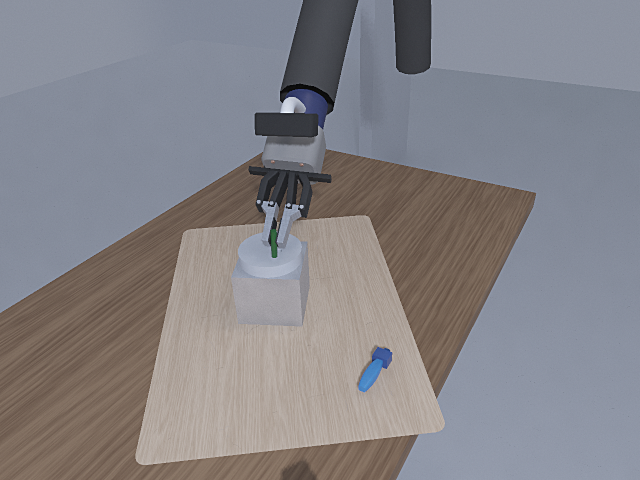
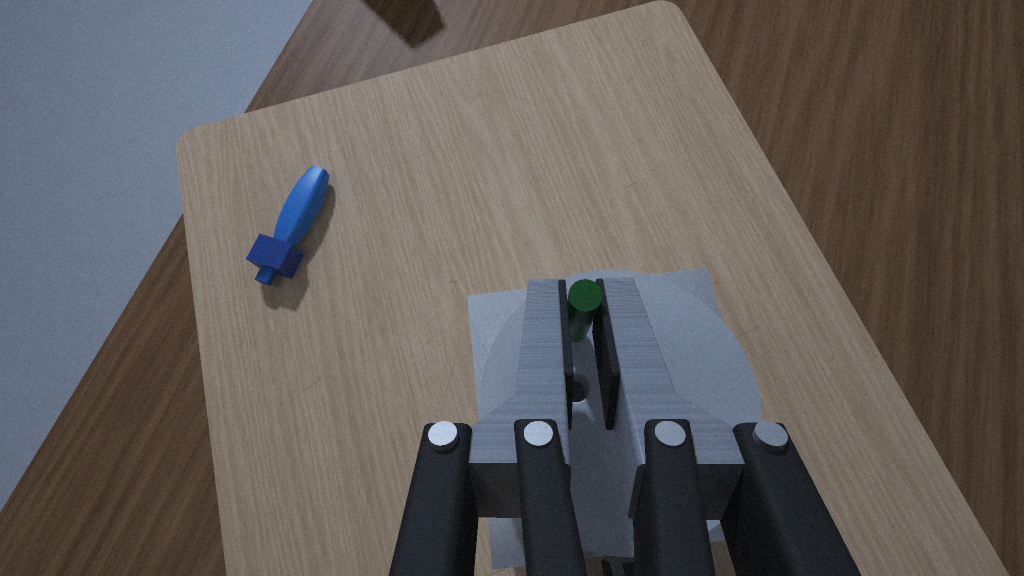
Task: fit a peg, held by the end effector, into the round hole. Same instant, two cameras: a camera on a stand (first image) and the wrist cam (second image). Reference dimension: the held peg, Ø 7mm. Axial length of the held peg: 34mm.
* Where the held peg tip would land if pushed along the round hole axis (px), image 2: [574, 332]
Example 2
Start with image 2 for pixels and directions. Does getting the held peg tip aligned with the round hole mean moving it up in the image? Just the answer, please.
No
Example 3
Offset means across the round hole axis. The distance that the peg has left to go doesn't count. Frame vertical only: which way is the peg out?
Toward the top
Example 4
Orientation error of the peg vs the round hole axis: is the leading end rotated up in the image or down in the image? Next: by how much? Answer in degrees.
Up, 1°
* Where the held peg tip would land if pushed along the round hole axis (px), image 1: [274, 258]
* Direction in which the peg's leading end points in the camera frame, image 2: [0.06, 0.30, 0.95]
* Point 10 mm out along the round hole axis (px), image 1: [277, 243]
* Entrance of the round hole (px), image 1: [278, 250]
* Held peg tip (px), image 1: [274, 256]
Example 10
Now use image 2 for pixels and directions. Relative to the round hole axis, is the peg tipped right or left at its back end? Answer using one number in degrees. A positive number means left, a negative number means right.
+2
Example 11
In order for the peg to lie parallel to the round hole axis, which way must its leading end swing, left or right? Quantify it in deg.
Left, 2°
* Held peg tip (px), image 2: [575, 329]
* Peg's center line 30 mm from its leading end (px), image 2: [583, 300]
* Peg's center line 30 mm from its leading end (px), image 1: [273, 233]
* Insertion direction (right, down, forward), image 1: [0.03, 0.84, 0.55]
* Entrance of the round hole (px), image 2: [575, 387]
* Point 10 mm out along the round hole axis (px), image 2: [579, 383]
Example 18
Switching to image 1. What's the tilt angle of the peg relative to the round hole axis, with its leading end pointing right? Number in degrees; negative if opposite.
-3
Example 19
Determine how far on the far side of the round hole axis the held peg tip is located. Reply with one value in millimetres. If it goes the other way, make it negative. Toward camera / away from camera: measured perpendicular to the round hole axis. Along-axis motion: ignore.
-14.5
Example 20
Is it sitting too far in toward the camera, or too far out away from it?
Too far in toward the camera
